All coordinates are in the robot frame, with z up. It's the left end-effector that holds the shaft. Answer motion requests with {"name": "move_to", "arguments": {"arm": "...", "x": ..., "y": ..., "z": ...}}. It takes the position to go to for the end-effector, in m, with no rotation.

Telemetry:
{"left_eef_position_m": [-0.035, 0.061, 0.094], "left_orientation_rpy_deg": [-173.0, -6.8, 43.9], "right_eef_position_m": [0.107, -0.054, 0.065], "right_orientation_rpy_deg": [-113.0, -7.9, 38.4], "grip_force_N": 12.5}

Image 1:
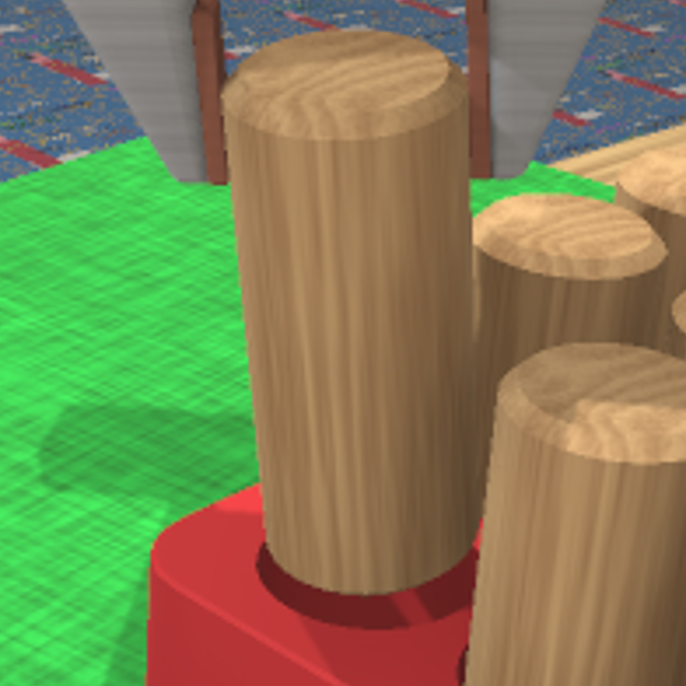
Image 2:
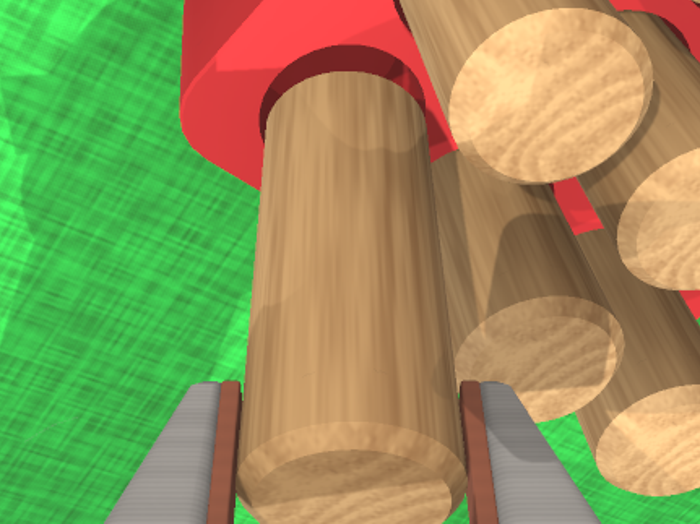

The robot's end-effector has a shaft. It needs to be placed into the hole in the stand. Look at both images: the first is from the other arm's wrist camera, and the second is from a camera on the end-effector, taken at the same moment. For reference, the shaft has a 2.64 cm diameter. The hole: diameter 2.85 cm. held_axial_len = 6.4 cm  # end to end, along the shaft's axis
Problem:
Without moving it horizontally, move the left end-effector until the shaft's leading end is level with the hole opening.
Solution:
{"name": "move_to", "arguments": {"arm": "left", "x": -0.035, "y": 0.061, "z": 0.090}}
